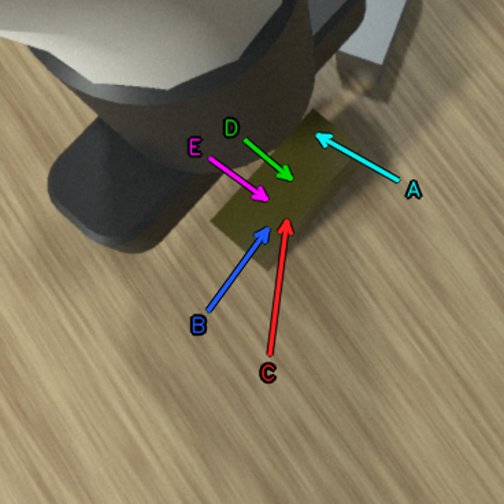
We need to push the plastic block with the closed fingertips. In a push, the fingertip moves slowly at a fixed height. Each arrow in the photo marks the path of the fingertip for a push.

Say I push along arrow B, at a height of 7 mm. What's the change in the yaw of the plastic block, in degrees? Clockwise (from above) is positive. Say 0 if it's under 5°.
0

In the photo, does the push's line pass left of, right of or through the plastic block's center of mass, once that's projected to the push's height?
Through it

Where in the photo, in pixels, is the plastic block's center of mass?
[289, 192]

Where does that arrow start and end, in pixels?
From [208, 310] to [267, 229]
